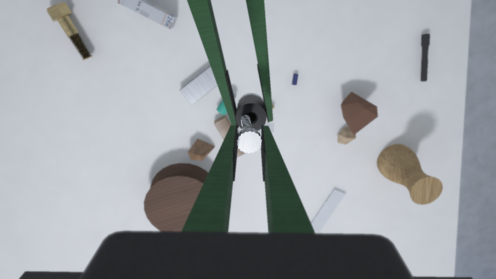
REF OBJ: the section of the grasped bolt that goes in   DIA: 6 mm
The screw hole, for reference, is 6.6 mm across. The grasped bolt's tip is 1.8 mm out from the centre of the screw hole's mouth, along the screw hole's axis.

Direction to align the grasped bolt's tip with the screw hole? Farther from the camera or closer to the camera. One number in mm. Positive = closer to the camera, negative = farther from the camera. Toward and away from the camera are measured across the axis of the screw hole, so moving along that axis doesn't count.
0
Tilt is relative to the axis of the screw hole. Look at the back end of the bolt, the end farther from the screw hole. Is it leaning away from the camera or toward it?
Away
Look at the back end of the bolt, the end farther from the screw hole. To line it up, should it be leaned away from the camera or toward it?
Toward it
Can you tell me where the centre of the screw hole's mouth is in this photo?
[251, 117]
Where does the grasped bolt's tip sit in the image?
[245, 119]
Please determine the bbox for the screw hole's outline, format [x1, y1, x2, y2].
[246, 113, 256, 122]
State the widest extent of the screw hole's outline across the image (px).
10
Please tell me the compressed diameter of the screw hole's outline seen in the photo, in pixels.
10
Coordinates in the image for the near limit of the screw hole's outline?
[251, 113]
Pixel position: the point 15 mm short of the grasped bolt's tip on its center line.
[247, 130]
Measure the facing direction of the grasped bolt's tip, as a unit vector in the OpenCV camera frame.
[-0.08, -0.50, 0.86]
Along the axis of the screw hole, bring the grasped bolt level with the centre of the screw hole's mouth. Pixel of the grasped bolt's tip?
[245, 118]
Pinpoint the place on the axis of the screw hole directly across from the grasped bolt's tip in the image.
[251, 118]
